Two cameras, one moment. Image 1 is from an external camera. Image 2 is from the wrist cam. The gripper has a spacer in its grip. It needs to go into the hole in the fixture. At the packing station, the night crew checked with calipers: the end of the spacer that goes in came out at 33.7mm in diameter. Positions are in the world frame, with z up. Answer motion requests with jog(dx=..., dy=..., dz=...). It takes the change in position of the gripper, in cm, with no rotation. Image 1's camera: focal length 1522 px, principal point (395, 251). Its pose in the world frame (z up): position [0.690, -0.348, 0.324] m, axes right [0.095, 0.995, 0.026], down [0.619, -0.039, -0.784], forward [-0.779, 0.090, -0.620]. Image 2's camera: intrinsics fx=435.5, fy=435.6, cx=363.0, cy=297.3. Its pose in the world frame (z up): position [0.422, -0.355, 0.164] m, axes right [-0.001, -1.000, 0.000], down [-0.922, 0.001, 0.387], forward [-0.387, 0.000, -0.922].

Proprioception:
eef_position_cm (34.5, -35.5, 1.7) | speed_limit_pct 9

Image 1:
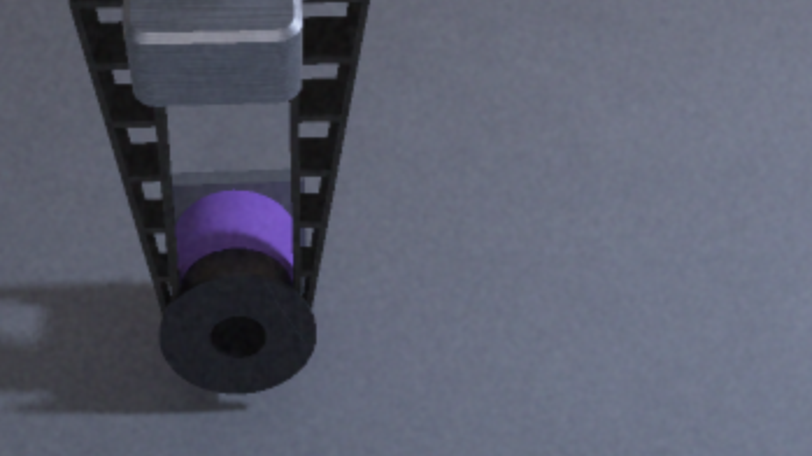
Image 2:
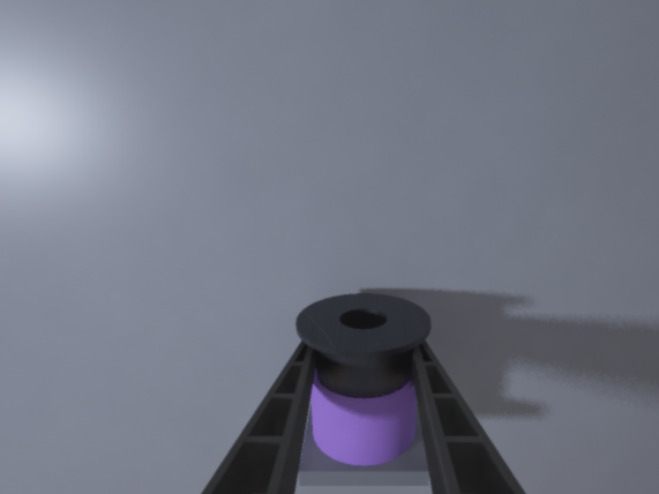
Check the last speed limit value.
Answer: 9%
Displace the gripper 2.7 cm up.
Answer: jog(dx=0.0, dy=0.0, dz=2.7)
